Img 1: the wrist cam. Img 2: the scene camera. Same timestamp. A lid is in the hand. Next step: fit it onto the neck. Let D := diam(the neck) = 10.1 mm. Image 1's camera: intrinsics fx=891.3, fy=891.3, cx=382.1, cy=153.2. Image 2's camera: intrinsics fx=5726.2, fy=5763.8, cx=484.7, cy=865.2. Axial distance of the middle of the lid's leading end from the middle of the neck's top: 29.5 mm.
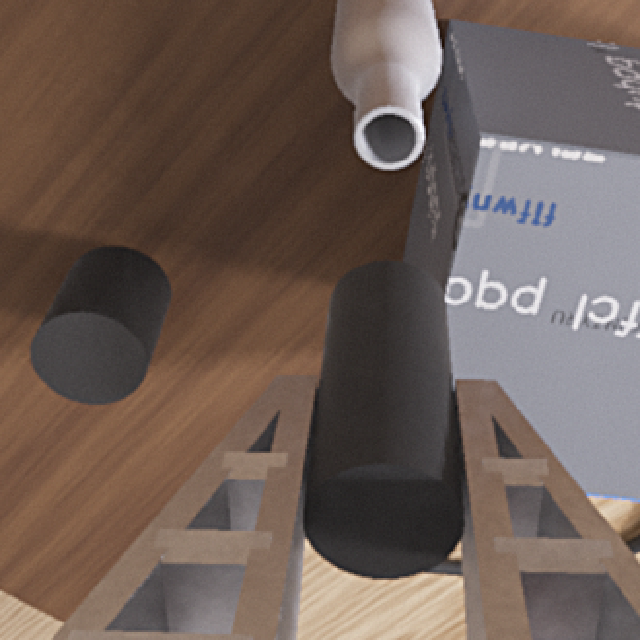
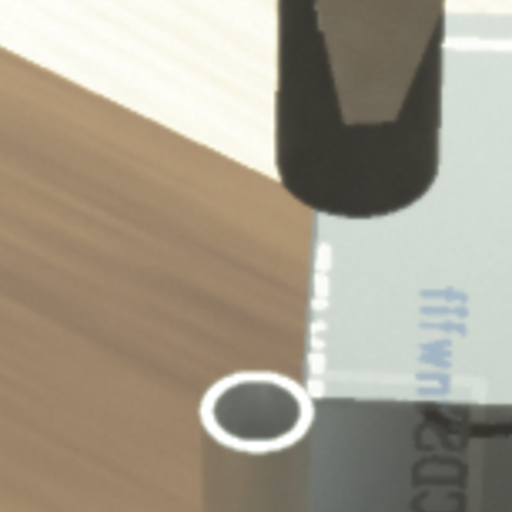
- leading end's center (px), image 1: (387, 308)
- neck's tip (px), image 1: (389, 138)
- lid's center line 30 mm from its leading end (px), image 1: (383, 510)
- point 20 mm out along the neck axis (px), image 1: (391, 207)
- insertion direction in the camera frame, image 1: [-0.01, -0.44, 0.90]
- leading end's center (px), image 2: (357, 163)
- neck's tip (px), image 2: (256, 411)
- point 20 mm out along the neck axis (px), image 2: (257, 246)
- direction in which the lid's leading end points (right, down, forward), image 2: [-0.04, 0.63, 0.77]
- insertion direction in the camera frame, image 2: [-0.03, 0.65, 0.76]
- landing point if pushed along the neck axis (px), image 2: (351, 409)
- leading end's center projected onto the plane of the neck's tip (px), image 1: (384, 190)
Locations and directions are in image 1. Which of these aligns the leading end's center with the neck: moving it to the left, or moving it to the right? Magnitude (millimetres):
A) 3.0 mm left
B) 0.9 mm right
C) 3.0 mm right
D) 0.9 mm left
B
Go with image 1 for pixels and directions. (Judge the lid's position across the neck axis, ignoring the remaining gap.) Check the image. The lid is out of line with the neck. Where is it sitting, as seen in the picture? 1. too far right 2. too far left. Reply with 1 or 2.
2
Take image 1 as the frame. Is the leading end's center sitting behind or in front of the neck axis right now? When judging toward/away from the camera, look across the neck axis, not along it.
behind
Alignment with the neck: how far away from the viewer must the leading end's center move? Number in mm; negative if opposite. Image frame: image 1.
-8.4
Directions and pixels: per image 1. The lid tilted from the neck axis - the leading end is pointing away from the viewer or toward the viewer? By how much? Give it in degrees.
0°
